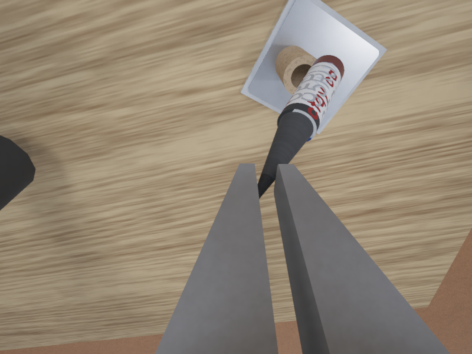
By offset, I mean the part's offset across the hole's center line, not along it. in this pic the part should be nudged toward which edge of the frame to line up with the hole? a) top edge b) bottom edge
b
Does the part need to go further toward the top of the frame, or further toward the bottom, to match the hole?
Further toward the bottom
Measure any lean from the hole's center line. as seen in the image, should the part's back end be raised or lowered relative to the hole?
it should be raised.
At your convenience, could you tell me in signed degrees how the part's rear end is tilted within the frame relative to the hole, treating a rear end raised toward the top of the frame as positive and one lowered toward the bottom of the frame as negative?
-15°
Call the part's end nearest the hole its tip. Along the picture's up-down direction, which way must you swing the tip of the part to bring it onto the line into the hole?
Downward
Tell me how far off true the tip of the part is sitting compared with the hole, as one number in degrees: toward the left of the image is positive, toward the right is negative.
-28°
